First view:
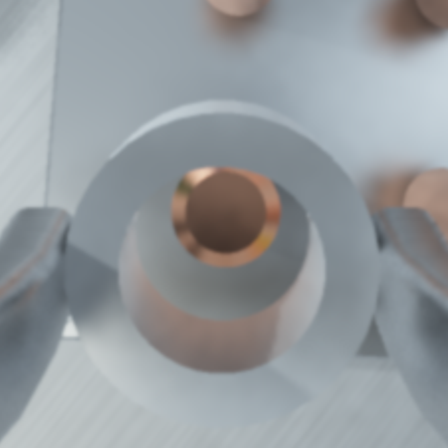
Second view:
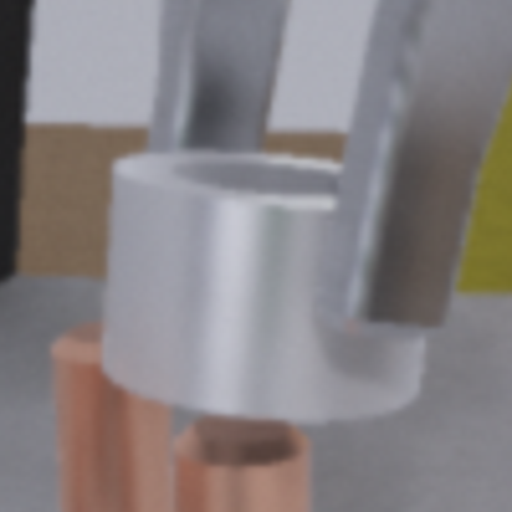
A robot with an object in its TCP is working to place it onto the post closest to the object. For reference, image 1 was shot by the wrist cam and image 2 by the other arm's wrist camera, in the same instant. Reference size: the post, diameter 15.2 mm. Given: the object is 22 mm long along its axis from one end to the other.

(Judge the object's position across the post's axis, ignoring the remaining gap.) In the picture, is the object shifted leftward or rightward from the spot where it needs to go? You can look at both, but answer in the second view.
It's shifted rightward.

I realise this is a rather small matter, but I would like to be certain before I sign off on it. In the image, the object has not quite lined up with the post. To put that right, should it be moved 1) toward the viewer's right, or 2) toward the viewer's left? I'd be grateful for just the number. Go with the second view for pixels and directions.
2

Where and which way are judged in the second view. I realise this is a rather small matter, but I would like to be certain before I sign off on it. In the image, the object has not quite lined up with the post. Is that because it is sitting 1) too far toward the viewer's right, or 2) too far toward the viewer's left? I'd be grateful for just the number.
1

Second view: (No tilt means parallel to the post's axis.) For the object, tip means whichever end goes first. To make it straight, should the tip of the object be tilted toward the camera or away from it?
The tip should be tilted 3° away from the camera.

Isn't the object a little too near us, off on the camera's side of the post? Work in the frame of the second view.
No

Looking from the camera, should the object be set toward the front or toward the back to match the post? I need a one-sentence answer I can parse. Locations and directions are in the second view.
It should be set toward the front.

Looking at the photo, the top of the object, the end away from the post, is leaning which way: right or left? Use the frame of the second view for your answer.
right

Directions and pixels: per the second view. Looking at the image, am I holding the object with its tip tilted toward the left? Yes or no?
Yes
